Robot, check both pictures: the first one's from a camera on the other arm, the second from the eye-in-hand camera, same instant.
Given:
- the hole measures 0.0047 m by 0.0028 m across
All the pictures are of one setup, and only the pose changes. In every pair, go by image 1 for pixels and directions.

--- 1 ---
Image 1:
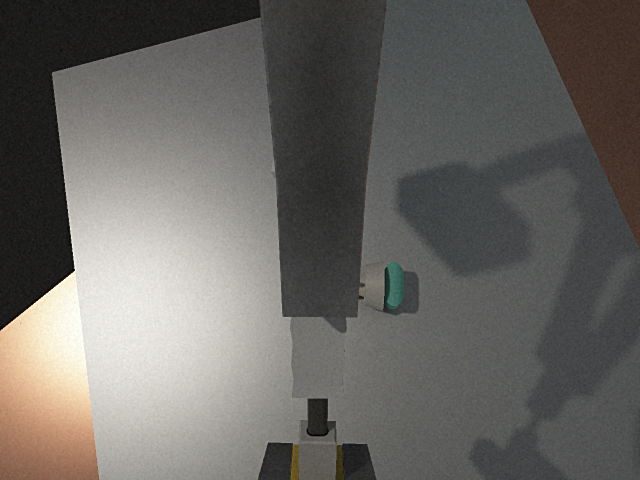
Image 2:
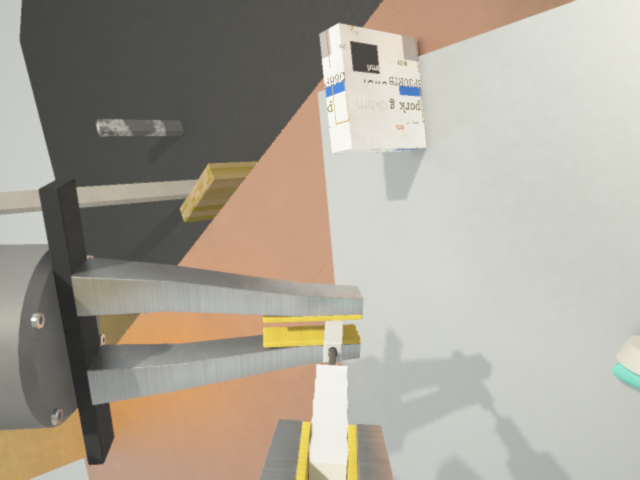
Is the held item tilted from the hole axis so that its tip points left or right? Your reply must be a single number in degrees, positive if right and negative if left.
0
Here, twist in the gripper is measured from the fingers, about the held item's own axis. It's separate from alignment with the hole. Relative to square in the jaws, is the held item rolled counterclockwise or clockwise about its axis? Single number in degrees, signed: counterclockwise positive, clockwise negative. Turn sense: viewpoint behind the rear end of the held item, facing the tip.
0
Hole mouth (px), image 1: (317, 430)
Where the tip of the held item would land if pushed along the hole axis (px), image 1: (317, 430)
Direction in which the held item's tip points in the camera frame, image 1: [0.00, 0.89, 0.46]

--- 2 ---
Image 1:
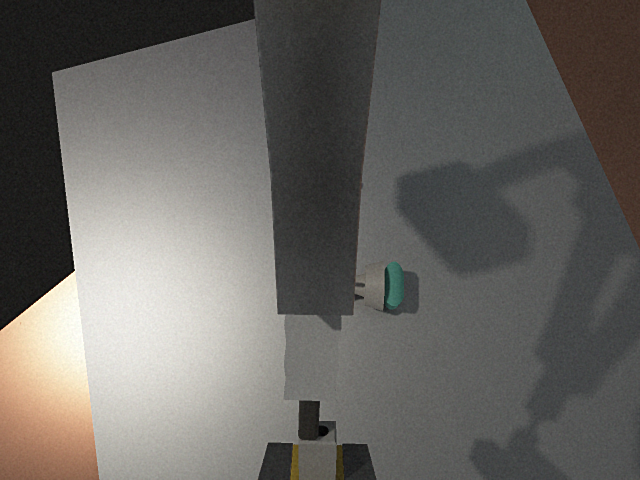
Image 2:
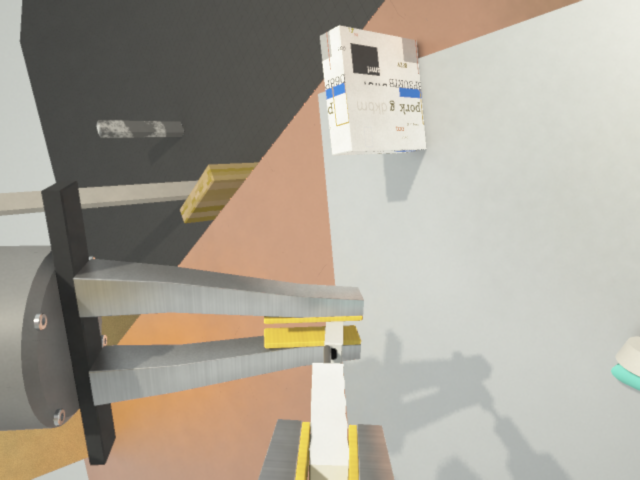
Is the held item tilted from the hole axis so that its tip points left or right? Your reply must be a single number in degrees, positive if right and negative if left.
-2
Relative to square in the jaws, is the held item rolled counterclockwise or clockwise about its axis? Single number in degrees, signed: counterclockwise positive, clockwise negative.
0
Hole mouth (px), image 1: (317, 430)
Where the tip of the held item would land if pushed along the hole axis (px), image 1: (308, 439)
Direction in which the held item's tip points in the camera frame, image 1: [-0.03, 0.91, 0.42]

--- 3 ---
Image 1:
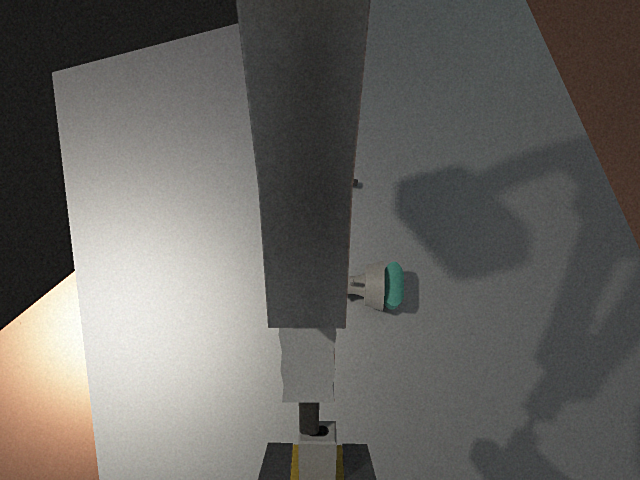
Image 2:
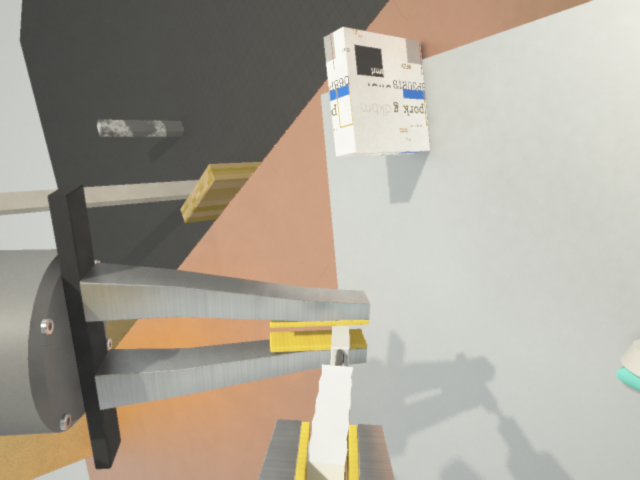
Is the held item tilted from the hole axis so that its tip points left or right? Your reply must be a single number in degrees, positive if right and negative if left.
0
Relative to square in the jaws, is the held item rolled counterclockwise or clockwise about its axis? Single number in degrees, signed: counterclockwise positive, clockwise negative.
0
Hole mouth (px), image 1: (317, 430)
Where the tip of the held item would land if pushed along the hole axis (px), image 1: (309, 431)
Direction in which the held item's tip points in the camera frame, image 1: [0.00, 0.86, 0.51]

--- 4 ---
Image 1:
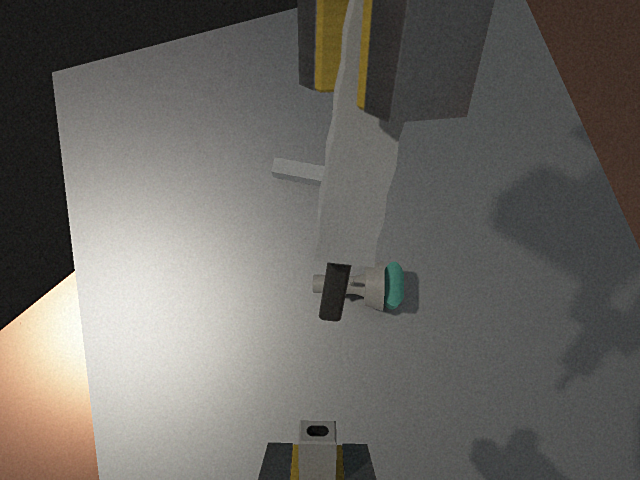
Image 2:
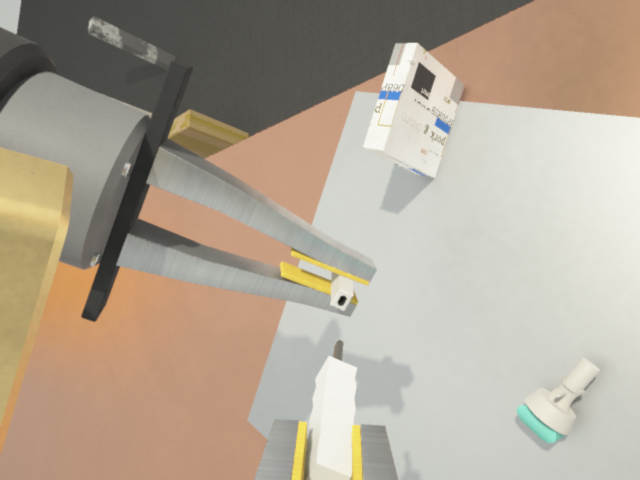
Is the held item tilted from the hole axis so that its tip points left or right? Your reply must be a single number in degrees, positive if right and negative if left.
-7
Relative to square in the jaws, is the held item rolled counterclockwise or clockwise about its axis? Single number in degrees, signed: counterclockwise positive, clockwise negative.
-23
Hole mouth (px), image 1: (317, 430)
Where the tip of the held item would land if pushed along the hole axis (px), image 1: (327, 432)
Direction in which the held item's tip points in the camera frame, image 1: [-0.13, 0.88, 0.46]

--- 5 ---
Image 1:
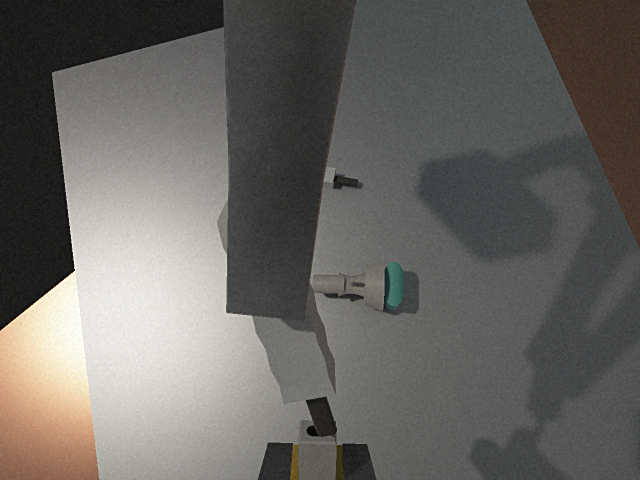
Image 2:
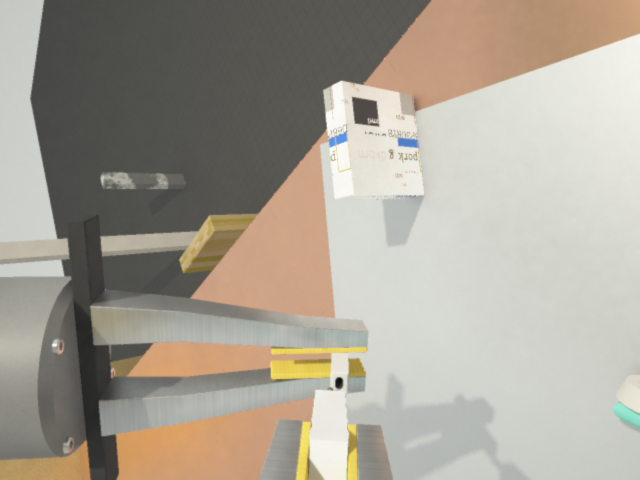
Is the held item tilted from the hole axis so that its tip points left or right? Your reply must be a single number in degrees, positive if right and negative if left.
+14
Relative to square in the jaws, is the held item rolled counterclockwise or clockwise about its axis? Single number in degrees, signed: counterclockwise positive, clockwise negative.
0
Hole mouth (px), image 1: (317, 430)
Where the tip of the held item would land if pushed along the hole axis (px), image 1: (327, 442)
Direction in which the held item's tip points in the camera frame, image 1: [0.25, 0.86, 0.44]

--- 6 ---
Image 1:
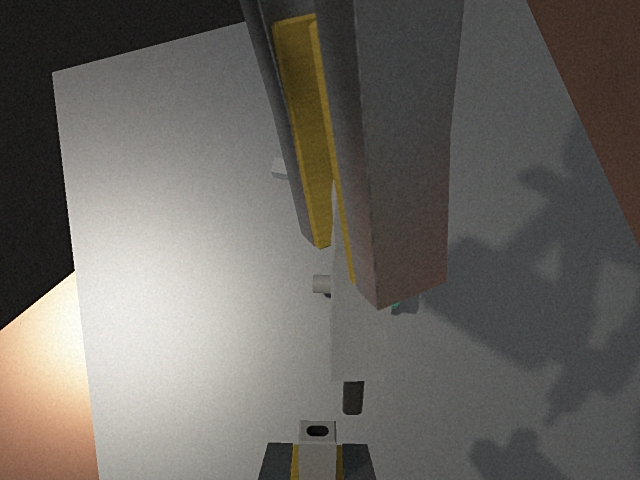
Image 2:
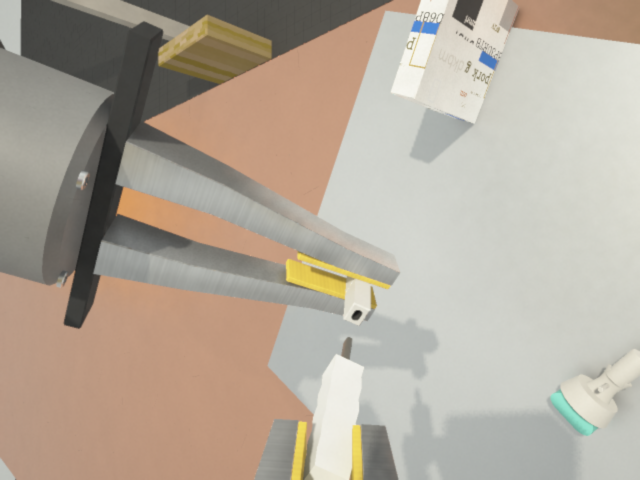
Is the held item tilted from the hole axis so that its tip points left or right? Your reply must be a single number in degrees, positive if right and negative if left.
0
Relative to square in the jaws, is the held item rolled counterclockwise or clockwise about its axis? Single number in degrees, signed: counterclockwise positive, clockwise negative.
-23
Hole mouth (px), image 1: (317, 430)
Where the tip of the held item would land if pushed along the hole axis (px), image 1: (351, 429)
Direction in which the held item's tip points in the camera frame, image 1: [0.01, 0.85, 0.53]
